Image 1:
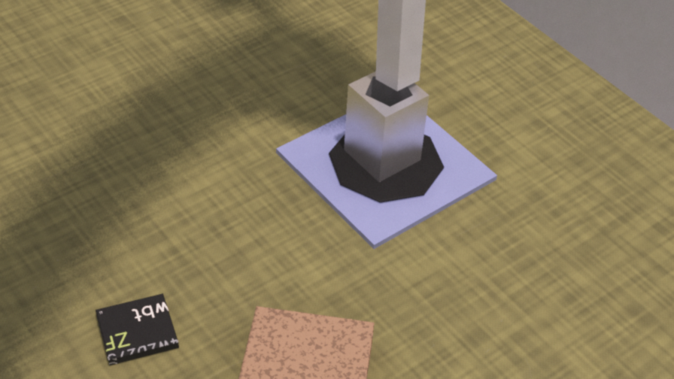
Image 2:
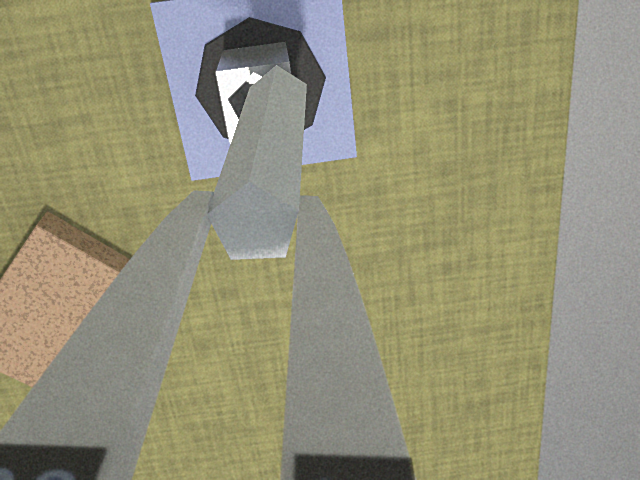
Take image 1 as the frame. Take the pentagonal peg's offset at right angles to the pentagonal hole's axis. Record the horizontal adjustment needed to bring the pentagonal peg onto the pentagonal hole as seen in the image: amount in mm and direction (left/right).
4.0 mm left
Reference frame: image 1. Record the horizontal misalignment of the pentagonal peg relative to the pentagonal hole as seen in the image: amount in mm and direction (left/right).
4.0 mm right
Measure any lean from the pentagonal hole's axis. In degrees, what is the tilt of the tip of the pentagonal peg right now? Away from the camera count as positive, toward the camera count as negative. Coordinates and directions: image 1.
+5°
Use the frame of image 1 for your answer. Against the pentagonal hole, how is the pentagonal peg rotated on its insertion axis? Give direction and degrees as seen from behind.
Clockwise 4°
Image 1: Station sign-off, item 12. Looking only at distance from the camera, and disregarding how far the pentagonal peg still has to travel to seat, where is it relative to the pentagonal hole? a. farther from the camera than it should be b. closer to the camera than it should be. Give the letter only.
a
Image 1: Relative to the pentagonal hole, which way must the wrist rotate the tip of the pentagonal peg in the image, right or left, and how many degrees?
Left, 2 degrees
